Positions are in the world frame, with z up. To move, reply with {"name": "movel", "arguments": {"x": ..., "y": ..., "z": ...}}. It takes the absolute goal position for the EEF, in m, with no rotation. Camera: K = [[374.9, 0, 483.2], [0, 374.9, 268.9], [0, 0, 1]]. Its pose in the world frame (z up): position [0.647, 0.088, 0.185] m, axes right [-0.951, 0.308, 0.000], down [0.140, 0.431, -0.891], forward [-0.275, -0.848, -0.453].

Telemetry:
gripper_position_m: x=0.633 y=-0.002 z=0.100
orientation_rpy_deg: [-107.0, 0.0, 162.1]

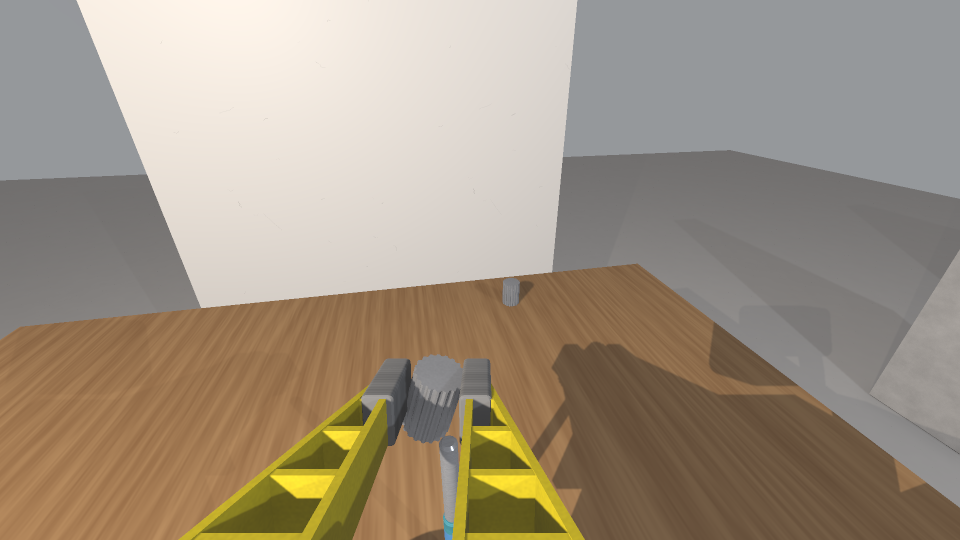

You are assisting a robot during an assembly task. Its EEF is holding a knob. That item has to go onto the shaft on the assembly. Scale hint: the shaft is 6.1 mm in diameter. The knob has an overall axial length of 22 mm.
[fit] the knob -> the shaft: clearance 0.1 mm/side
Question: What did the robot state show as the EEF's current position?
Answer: x=0.633 y=-0.002 z=0.100
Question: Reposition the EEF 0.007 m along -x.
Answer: {"name": "movel", "arguments": {"x": 0.626, "y": -0.002, "z": 0.100}}
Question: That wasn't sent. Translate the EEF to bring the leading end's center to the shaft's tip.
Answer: {"name": "movel", "arguments": {"x": 0.627, "y": 0.001, "z": 0.093}}
